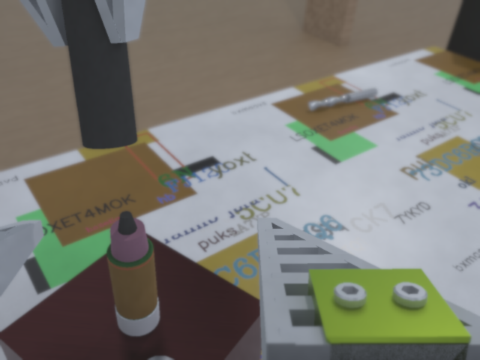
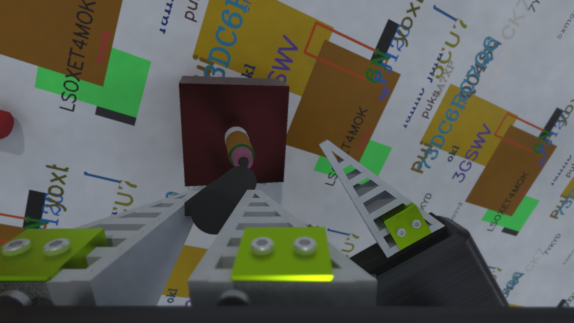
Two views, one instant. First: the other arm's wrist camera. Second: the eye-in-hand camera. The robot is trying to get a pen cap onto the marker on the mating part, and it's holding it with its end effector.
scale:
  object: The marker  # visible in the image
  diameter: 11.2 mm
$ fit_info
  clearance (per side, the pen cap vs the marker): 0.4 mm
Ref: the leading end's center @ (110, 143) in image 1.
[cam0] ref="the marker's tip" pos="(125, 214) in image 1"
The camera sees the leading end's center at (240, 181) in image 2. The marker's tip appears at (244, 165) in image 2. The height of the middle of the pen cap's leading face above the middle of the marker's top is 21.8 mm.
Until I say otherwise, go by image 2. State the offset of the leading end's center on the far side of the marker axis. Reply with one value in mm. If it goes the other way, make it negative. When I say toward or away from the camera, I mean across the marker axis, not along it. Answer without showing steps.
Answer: -2.3
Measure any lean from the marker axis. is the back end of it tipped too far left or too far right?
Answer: left
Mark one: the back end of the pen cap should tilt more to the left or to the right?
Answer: right
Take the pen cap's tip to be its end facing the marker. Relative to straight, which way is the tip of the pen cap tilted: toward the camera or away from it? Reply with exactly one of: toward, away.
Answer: away
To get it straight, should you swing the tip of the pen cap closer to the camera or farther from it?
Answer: closer
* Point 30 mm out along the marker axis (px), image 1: (114, 123)
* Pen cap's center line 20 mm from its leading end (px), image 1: (100, 65)
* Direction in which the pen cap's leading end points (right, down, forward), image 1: [0.05, 0.96, 0.28]
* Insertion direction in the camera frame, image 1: [-0.05, 0.80, 0.59]
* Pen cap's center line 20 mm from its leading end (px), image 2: (231, 192)
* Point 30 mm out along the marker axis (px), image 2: (252, 192)
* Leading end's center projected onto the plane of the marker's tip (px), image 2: (236, 163)
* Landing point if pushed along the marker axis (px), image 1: (119, 206)
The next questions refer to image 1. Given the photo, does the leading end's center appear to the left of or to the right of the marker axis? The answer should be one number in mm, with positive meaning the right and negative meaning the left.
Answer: -1.6
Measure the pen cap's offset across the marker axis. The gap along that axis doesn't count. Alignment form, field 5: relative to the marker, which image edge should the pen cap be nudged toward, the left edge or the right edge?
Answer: Right edge
